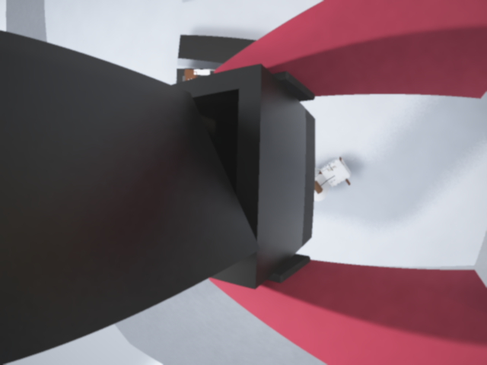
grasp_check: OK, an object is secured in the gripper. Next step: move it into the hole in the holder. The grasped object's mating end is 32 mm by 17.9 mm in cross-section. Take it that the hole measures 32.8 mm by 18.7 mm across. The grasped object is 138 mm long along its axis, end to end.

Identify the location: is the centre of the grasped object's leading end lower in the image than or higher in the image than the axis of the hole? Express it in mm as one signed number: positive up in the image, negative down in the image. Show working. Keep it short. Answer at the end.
Tip at (190, 186), hole at (196, 174)
Gap along the axis ≈ 2.1 mm
Pushed straight in, it lands at (196, 185)
Its miss has a component of 10.9 px down in the image
Scale that way ≈ 5.0 px/mm
Offset = 10.9 / 5.0 = 2.2 mm
Final answer: -2.2
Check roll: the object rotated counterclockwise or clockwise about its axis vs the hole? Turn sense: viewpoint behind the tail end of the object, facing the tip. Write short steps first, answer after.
Across its tip, its midline runs from (166, 123) to (220, 258)
Matched to the hole, that would run from (193, 110) to (190, 259)
So it's rolled about 30° counterclockwise
Final answer: Counterclockwise
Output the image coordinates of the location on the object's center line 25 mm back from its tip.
(63, 190)
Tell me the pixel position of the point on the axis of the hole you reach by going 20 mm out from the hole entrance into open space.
(108, 173)
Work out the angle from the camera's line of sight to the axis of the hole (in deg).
39 deg
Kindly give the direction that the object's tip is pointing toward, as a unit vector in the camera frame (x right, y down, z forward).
[0.48, -0.01, 0.88]
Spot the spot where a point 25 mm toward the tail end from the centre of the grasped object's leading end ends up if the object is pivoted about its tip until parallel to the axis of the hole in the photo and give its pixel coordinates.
(63, 190)
